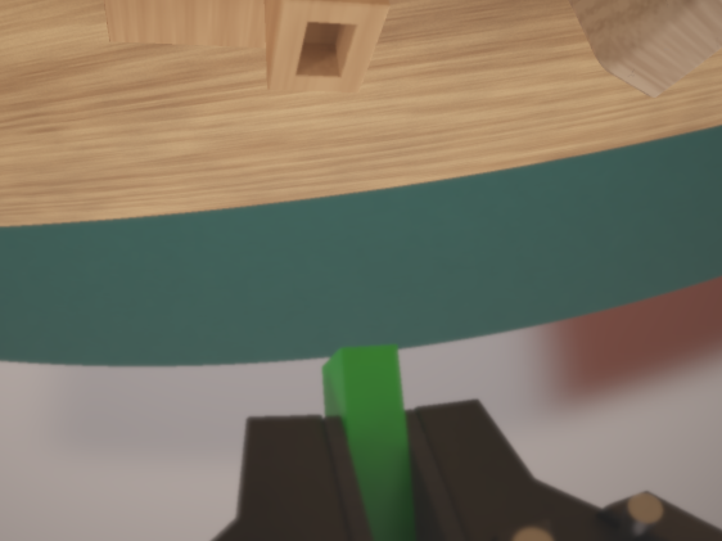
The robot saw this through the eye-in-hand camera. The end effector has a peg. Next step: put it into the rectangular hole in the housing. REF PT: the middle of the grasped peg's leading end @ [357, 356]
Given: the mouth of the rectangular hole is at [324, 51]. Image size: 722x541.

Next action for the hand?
It's lined up and straight, so push it straight in.
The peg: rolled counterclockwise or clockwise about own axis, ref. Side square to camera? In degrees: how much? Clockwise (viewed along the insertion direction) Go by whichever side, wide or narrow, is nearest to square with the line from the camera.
Clockwise, 15°
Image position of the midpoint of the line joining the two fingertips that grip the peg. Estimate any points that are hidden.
[362, 440]
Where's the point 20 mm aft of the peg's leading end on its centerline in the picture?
[368, 496]
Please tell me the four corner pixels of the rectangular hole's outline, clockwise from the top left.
[307, 22], [356, 25], [340, 77], [295, 75]
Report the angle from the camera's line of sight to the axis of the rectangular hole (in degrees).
50°
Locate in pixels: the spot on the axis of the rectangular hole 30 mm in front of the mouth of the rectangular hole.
[340, 197]
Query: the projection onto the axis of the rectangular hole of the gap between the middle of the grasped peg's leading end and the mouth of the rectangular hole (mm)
55 mm
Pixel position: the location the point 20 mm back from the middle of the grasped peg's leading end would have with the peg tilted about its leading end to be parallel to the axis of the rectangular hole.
[368, 496]
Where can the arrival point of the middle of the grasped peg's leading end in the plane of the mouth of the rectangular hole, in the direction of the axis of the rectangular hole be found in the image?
[325, 51]
